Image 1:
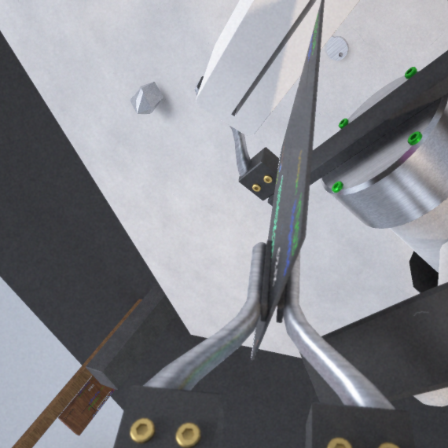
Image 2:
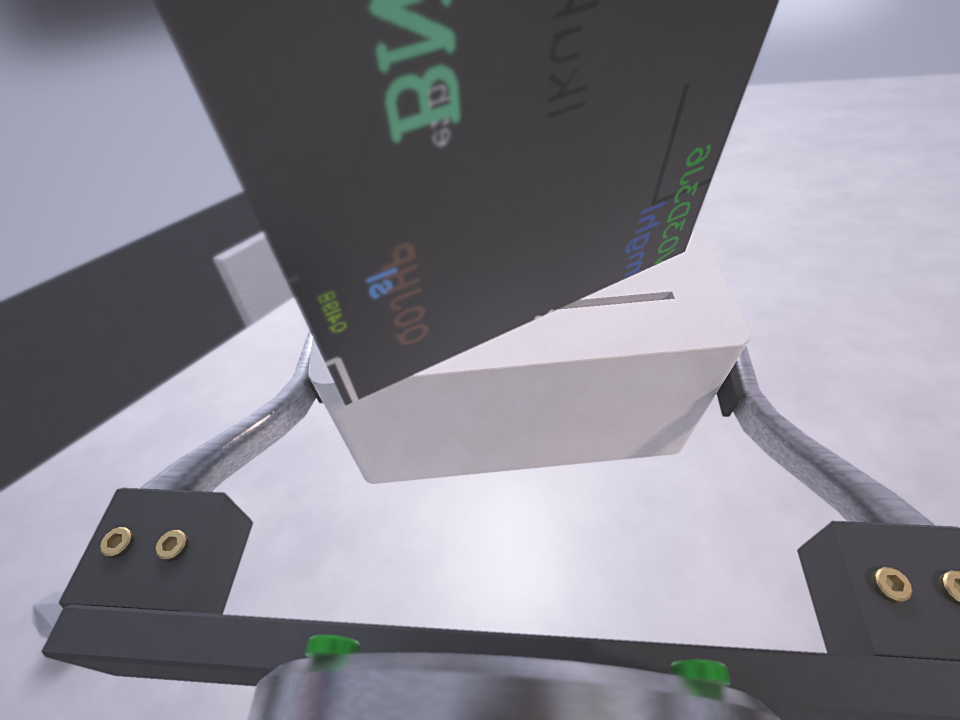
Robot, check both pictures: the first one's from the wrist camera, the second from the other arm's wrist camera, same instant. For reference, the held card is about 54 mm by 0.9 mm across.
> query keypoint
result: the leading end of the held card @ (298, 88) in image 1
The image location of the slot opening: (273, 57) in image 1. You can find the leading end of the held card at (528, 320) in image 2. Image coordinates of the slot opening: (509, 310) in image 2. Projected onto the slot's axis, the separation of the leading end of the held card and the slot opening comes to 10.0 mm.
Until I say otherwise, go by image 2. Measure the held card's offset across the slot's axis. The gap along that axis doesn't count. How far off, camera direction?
10.3 mm too close to the camera.
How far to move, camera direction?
10.3 mm away from the camera.
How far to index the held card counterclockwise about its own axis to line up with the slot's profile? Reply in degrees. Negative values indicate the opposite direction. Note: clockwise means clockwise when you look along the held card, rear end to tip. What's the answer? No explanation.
-23
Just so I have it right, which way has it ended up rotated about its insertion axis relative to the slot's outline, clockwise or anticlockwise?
Anticlockwise
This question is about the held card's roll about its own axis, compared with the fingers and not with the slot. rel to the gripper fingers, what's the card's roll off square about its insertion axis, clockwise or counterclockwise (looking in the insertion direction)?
clockwise
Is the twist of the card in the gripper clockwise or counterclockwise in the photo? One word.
clockwise
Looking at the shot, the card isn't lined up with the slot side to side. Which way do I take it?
Left
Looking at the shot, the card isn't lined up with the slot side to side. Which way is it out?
Right
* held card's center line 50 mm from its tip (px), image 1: (285, 196)
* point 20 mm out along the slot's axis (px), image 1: (266, 92)
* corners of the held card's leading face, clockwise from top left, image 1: (320, 4), (323, 5), (283, 150), (280, 150)
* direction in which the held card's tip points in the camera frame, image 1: [0.15, -0.82, 0.55]
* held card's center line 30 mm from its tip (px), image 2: (541, 114)
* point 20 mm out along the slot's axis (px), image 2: (510, 213)
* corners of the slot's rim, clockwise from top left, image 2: (346, 321), (668, 291), (671, 299), (346, 329)
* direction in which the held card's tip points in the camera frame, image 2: [0.03, 0.57, 0.82]
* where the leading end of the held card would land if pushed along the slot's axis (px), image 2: (526, 361)
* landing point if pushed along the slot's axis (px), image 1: (300, 72)
